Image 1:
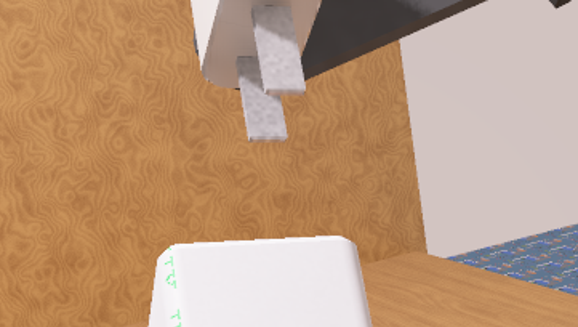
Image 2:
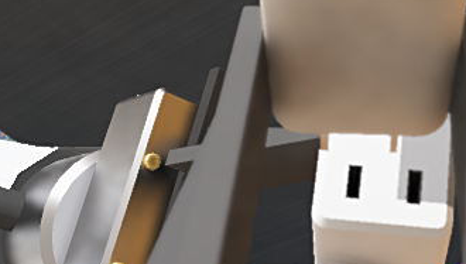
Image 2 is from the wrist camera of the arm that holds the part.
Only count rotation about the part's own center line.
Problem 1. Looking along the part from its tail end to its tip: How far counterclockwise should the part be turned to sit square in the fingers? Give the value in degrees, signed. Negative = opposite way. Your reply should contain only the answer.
0

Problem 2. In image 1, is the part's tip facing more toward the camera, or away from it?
Toward
